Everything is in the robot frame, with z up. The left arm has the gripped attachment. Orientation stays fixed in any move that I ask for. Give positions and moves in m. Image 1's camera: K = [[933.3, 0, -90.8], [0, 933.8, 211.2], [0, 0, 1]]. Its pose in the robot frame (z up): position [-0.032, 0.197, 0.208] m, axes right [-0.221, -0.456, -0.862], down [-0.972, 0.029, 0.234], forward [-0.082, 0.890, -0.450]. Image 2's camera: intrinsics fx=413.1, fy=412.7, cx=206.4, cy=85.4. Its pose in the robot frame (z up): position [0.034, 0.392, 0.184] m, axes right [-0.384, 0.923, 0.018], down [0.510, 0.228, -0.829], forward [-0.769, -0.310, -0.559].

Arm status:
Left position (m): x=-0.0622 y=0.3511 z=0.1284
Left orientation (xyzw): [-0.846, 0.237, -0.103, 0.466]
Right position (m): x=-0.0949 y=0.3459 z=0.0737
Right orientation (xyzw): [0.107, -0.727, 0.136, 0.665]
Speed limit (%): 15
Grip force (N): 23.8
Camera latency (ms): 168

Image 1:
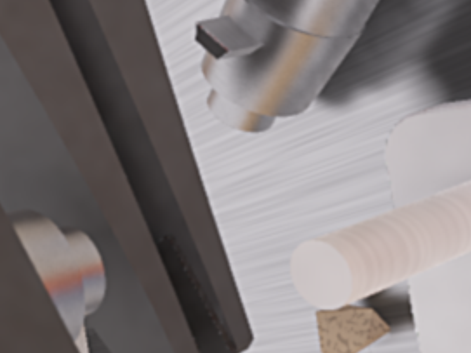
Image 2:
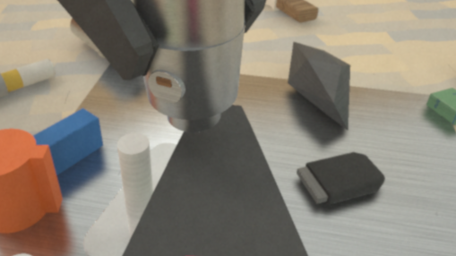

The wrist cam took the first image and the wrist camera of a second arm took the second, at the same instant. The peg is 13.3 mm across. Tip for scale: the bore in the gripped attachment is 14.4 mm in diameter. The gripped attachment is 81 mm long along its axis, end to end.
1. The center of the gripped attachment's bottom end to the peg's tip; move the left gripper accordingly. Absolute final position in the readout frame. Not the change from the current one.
x=-0.0707 y=0.3196 z=0.0975
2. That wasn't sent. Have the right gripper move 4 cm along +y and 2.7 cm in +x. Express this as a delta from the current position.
x=0.0270 y=0.0400 z=0.0000
